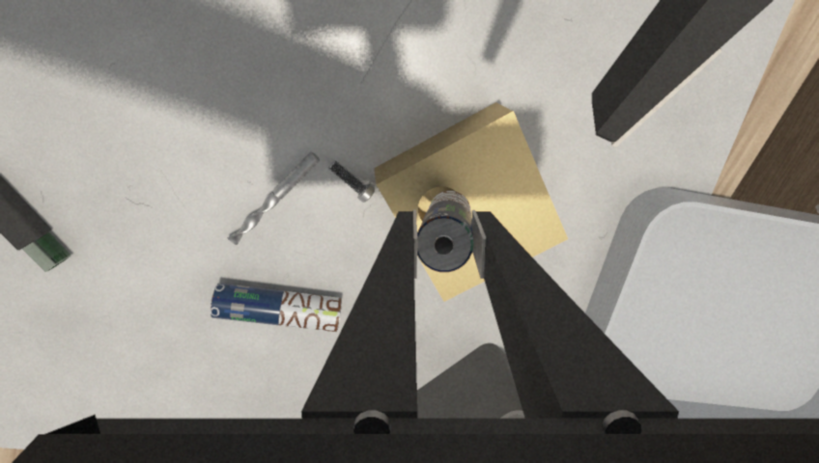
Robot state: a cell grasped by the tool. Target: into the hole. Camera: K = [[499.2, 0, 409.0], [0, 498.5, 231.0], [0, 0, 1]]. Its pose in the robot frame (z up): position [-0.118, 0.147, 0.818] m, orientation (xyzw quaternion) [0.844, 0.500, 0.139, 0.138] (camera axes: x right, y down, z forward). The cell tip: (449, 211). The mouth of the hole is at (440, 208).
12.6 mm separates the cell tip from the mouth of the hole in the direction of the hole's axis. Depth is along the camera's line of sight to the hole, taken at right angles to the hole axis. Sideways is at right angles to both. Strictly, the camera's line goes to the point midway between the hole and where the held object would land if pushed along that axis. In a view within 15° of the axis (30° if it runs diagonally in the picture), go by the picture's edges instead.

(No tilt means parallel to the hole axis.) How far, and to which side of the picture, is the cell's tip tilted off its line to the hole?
6° to the right
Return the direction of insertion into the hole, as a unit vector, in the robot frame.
[0.00, 0.00, -1.00]
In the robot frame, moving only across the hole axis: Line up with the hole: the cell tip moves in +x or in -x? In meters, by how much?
+x, 0.002 m
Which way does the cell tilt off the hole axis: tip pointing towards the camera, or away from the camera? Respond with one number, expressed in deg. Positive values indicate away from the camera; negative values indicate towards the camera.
14
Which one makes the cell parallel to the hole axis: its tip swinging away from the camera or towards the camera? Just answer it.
Towards
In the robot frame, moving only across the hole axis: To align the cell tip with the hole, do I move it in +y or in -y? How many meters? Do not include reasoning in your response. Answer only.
-y, 0.003 m
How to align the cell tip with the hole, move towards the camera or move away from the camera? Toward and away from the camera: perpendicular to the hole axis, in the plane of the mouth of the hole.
Away
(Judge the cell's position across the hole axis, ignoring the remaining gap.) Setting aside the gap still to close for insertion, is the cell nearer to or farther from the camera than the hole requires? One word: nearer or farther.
nearer
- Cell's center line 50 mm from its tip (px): (445, 234)
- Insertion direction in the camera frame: [-0.10, -0.37, 0.92]
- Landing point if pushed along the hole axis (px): (445, 202)
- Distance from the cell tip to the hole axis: 0.004 m
